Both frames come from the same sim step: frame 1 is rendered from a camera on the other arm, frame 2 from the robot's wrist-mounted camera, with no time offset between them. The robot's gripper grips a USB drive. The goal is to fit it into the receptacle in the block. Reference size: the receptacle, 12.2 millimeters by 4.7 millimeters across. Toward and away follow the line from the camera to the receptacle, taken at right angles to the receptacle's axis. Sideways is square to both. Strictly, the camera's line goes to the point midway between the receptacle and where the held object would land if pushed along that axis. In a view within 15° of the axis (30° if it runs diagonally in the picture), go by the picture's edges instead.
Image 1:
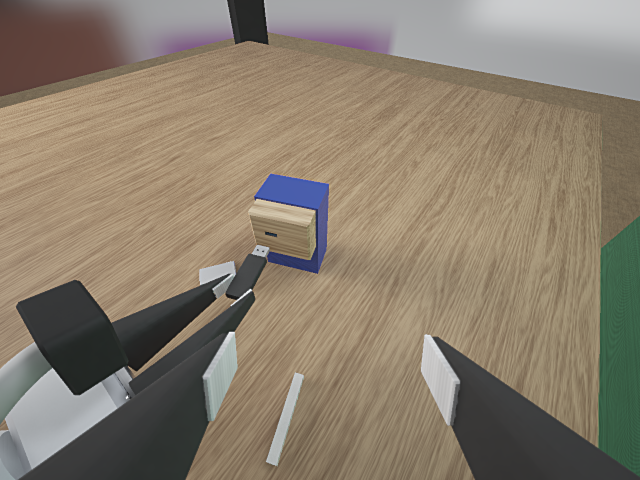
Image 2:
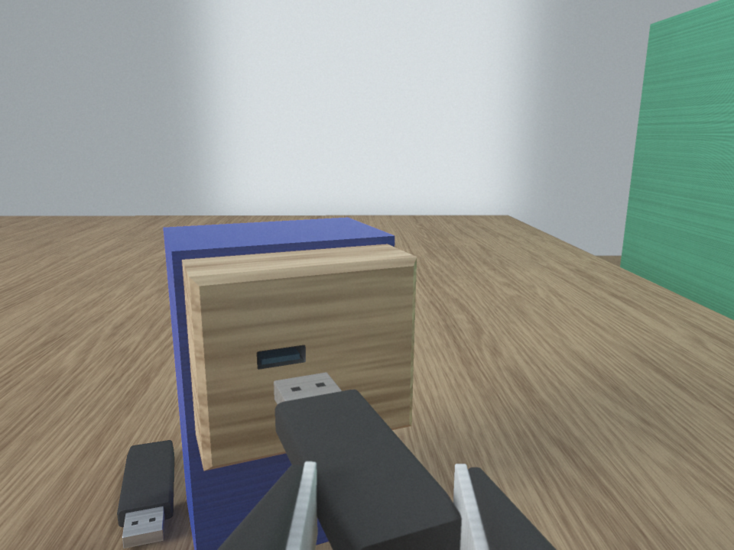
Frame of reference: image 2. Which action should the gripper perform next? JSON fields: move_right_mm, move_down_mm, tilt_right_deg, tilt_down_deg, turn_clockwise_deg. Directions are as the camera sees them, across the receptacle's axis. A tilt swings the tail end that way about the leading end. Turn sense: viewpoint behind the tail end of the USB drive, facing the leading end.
{"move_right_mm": 0.0, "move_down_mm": 0.0, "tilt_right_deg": 0, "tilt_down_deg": 0, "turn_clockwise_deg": 0}
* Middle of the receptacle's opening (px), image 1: [271, 234]
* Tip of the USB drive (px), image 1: [263, 247]
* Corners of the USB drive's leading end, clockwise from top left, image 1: [257, 244], [269, 247], [270, 250], [257, 247]
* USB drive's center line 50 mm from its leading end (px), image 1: [237, 294]
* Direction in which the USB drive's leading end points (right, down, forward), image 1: [0.28, -0.71, 0.65]
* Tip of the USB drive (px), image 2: [301, 385]
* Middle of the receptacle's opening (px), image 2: [281, 357]
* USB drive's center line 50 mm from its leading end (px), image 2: [401, 536]
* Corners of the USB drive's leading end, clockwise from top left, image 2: [273, 380], [327, 371], [327, 390], [274, 399]
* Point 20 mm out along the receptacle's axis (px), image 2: [304, 391]
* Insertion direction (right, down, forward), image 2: [-0.39, -0.23, 0.89]
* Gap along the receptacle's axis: 17.0 mm
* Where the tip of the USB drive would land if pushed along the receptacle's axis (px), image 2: [281, 357]
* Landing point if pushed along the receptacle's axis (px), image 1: [271, 234]
